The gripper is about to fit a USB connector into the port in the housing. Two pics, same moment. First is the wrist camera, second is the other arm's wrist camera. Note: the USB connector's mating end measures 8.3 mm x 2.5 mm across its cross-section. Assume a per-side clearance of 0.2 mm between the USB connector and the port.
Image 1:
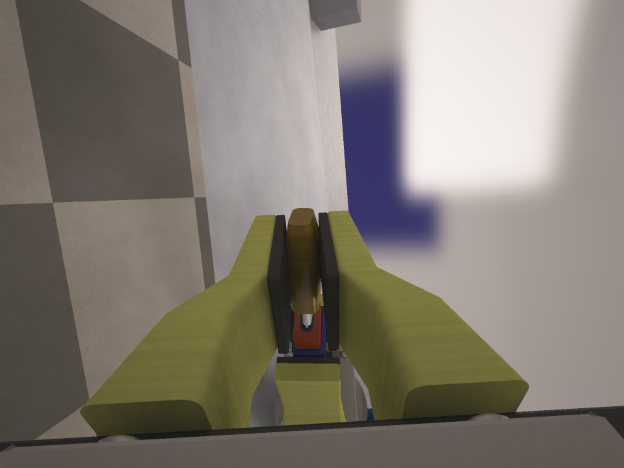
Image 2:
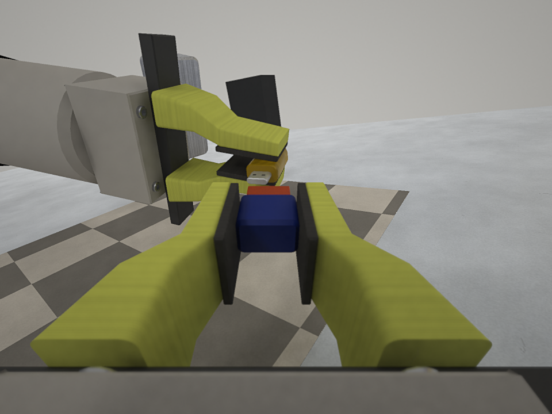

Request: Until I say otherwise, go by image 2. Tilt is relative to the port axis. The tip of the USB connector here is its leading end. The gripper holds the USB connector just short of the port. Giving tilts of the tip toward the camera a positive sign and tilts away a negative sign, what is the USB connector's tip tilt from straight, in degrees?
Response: -2°
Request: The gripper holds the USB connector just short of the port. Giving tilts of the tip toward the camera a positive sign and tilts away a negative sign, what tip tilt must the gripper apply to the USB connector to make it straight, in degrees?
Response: +2°
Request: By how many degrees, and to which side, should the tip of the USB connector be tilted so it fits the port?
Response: 14° to the right
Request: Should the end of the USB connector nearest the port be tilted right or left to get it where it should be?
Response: right
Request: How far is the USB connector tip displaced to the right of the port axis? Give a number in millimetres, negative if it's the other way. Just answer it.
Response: -4.9
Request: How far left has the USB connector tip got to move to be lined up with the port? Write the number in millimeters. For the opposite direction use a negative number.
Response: -4.9
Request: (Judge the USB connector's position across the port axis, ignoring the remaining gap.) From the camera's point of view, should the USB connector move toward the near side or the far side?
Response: Toward the far side.
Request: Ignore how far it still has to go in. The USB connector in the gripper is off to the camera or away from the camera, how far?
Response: To the camera, 1.0 mm.
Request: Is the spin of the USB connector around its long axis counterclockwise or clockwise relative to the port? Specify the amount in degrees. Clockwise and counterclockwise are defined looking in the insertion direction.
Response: 4 degrees clockwise
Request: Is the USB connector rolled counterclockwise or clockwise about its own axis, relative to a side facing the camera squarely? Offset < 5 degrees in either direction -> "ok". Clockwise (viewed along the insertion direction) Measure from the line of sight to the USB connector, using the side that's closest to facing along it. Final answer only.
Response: clockwise
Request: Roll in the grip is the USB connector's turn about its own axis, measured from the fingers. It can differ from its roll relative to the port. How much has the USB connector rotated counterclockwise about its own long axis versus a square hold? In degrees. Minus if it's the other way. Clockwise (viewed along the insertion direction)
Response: -9
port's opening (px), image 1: (307, 318)
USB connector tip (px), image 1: (308, 315)
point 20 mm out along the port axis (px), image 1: (301, 282)
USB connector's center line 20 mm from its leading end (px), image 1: (304, 262)
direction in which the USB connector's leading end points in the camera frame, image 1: [0.05, 0.86, 0.51]
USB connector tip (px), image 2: (256, 181)
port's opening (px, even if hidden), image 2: (268, 196)
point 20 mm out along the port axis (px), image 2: (269, 173)
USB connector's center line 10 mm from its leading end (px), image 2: (263, 171)
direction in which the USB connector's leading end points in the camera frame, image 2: [-0.24, 0.53, -0.82]
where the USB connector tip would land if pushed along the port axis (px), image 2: (255, 193)
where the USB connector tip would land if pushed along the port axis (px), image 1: (310, 331)
